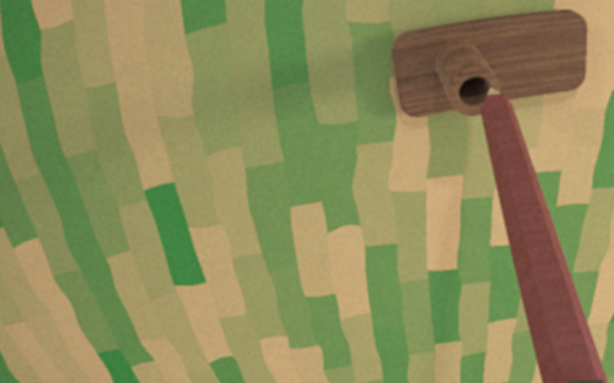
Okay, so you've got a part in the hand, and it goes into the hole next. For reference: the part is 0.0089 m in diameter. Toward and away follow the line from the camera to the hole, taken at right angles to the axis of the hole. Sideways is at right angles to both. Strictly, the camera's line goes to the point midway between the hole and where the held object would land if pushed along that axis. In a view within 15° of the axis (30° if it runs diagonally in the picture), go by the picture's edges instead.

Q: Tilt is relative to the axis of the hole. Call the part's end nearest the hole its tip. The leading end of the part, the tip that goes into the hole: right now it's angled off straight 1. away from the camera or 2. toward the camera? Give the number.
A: 1
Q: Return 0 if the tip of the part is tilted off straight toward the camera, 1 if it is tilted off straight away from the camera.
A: 1
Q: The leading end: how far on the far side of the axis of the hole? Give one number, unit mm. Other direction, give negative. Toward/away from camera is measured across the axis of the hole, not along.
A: -0.1
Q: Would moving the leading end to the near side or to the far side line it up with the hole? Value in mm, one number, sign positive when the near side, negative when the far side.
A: -0.1
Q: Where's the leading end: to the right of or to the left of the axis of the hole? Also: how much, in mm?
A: right, 4.6 mm
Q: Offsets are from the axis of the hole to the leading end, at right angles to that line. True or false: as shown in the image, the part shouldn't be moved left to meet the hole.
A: False
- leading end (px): [491, 89]
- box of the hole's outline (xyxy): [459, 77, 490, 106]
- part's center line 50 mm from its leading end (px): [513, 170]
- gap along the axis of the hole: 4.9 mm
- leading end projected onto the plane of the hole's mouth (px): [488, 84]
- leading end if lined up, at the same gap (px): [477, 97]
